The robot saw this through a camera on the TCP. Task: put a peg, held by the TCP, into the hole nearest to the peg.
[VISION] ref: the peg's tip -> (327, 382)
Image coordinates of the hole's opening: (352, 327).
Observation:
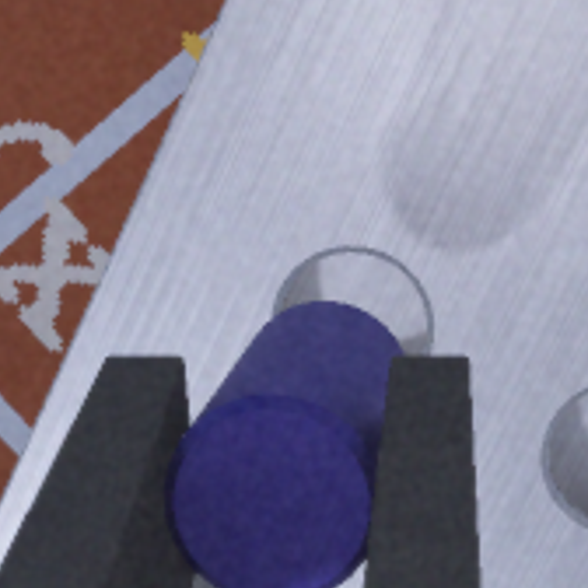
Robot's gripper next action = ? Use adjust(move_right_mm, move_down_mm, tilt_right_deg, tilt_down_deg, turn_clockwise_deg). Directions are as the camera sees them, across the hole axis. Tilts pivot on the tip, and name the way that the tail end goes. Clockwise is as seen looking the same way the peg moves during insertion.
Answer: adjust(0.0, 0.1, 0, 0, 0)
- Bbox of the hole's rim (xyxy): [278, 254, 426, 399]
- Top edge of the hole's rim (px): (351, 253)
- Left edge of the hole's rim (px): (278, 327)
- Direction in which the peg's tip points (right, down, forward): [0.00, -0.24, 0.97]
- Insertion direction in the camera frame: [0.00, -0.23, 0.97]
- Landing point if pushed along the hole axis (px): (352, 326)
